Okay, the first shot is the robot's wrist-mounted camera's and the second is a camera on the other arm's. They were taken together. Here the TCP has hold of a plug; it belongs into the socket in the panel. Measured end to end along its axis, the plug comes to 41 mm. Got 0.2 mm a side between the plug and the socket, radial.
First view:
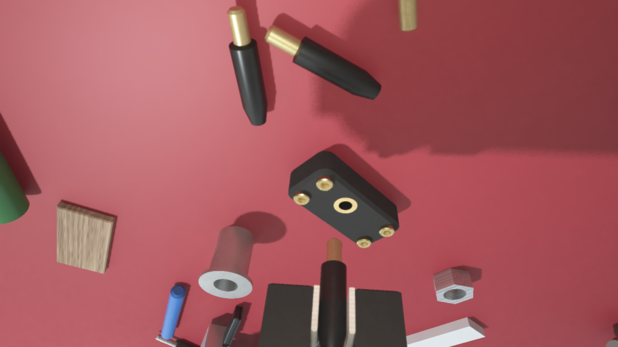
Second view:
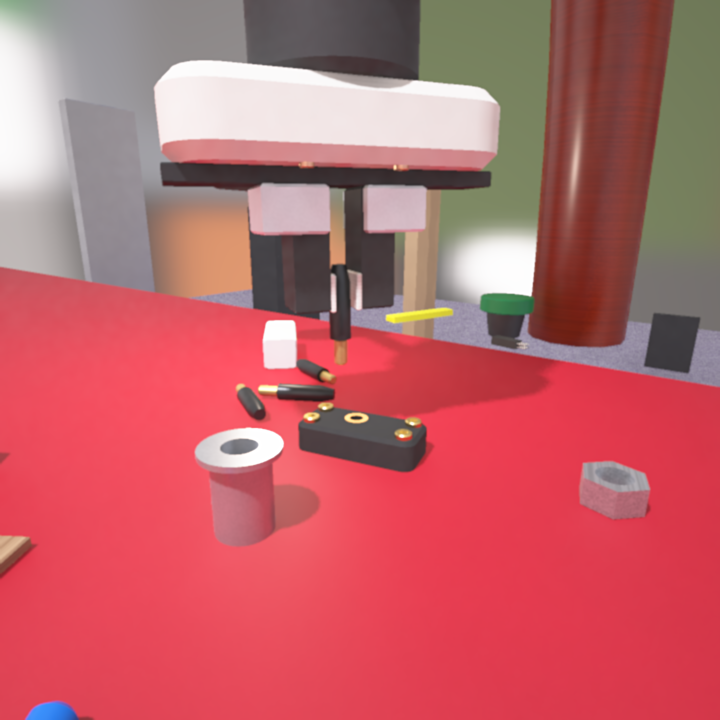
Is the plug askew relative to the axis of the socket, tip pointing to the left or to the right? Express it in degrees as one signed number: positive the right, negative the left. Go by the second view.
1
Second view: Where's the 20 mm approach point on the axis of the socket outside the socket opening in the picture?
[356, 372]
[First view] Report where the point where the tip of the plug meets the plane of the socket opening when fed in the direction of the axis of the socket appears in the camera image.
[334, 195]
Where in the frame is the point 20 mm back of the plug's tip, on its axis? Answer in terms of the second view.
[340, 316]
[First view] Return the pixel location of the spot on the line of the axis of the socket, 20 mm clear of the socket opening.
[346, 245]
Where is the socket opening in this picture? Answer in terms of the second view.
[356, 417]
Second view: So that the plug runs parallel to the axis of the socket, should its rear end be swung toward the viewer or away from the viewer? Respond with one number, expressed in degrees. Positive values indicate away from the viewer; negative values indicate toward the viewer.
0
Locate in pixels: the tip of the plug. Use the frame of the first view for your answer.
[334, 241]
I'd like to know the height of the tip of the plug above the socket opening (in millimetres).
23
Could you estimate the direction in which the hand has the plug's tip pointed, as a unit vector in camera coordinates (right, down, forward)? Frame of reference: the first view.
[0.06, -0.70, 0.71]
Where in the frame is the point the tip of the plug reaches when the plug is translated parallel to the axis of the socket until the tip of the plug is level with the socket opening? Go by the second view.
[341, 414]
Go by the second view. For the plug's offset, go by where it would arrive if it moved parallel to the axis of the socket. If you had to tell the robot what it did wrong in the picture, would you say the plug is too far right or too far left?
I'd say it's too far left.
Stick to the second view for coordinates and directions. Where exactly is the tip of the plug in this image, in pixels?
[341, 363]
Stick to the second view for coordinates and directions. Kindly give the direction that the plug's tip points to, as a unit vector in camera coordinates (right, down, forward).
[0.01, 0.96, 0.29]
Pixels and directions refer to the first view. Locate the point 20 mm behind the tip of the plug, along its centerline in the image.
[333, 291]
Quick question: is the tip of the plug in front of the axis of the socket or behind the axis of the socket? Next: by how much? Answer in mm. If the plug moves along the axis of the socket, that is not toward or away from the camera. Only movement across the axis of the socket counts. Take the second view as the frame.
4 mm behind
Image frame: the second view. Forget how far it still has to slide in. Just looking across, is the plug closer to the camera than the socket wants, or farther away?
farther away
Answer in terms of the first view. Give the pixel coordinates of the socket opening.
[345, 205]
